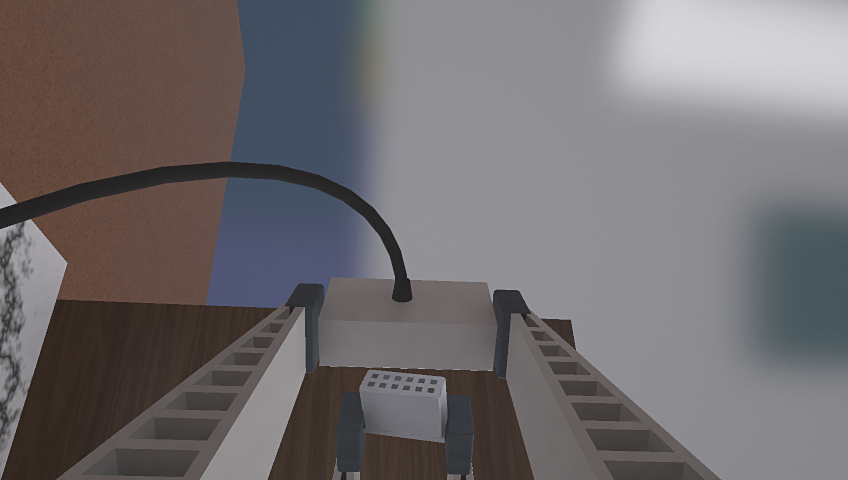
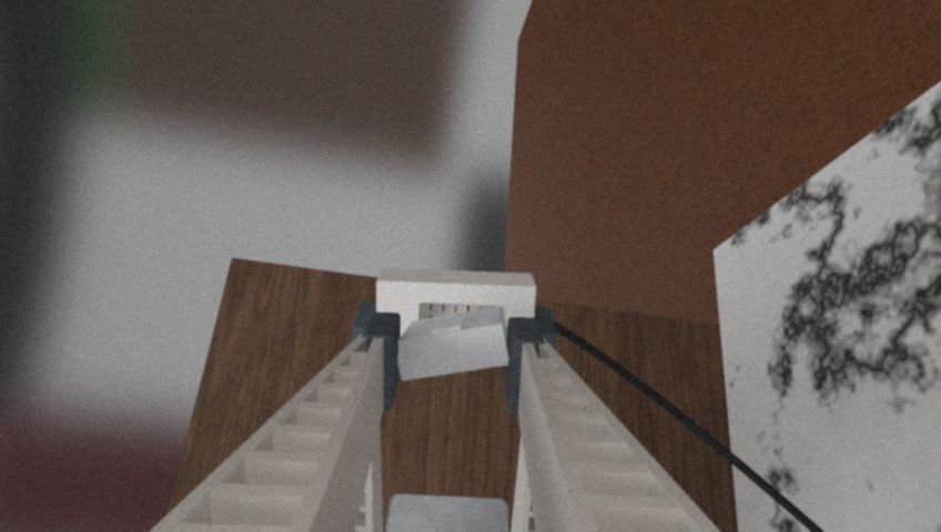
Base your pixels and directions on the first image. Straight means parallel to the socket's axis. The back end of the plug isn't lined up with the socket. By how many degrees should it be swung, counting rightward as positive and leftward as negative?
-6°

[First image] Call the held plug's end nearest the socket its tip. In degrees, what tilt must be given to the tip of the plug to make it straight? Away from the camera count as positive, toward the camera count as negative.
+4°

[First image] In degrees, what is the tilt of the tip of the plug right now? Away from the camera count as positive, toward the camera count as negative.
-4°

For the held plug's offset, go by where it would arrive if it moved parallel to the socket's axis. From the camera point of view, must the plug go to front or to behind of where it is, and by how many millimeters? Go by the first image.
To front, 3.5 mm

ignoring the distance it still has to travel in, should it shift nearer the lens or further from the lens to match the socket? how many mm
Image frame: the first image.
nearer the lens, 3.5 mm

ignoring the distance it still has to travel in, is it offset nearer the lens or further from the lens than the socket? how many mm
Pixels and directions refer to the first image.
further from the lens, 3.5 mm

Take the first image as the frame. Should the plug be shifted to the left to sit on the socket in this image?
Yes

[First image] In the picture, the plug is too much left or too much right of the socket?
Too much right

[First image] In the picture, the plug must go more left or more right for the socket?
More left
